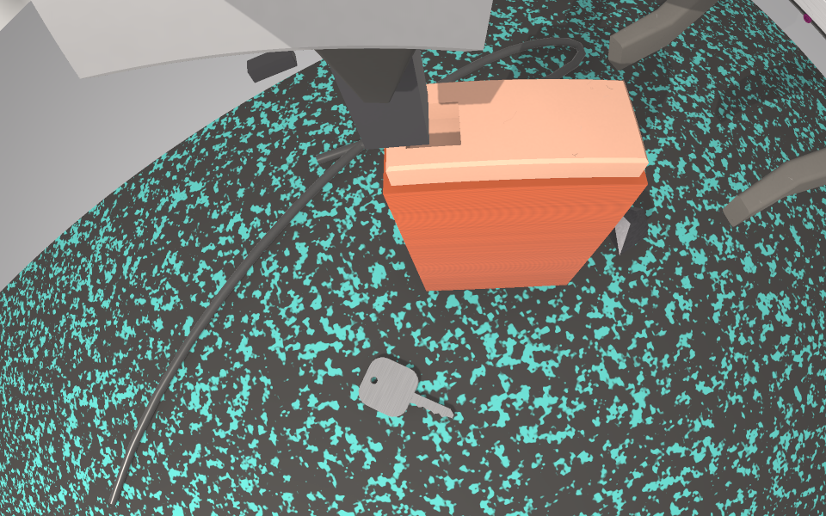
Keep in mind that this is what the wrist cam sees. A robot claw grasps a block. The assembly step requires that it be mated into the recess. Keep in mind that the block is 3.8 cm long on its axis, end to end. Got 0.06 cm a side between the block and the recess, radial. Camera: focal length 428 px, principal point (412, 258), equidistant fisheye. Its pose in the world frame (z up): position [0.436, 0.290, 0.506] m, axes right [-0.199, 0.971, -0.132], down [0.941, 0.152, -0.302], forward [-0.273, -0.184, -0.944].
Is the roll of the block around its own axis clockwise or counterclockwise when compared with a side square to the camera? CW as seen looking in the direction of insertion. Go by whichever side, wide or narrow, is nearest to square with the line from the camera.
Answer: clockwise
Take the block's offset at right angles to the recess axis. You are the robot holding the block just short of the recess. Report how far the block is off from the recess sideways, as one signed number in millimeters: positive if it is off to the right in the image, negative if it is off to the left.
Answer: -8.4 mm
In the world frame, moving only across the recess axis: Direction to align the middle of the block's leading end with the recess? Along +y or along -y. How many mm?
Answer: +y, 3.5 mm
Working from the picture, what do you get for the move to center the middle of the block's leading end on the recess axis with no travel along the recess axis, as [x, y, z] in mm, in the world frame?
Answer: [-14.1, 3.5, 0.0]
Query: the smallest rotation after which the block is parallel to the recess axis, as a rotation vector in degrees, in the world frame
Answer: [0, 0, 0]
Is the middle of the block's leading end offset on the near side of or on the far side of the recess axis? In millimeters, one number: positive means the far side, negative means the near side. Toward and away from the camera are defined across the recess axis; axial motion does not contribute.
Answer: -11.9
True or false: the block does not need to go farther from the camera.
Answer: False
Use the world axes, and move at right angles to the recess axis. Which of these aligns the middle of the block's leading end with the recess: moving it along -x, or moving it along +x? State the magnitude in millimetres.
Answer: -x, 14.1 mm
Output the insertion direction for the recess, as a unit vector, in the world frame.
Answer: [0.00, 0.00, -1.00]
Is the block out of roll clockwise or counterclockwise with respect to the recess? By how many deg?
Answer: 0°
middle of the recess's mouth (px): (432, 124)
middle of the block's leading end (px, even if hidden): (398, 122)
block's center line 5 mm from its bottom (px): (394, 109)
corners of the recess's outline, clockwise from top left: (406, 105), (458, 101), (461, 145), (405, 148)
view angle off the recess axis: 36°
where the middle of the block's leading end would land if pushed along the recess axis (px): (410, 165)
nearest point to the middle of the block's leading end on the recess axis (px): (424, 77)
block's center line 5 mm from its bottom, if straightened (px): (394, 109)
